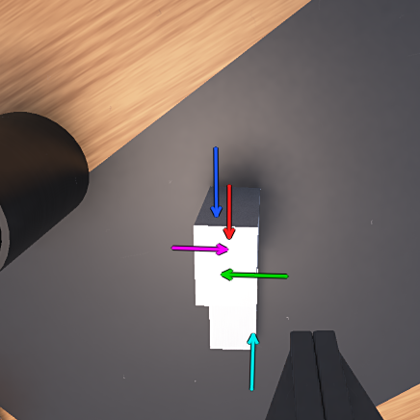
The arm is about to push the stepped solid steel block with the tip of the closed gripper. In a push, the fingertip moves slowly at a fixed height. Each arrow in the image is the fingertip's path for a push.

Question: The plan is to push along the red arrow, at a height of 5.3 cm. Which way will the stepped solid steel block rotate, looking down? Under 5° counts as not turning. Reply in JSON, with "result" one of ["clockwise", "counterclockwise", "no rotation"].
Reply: {"result": "no rotation"}

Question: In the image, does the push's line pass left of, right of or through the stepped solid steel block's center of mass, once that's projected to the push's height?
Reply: Through it

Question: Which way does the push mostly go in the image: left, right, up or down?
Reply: down

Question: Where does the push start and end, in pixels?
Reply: From (229, 185) to (229, 237)
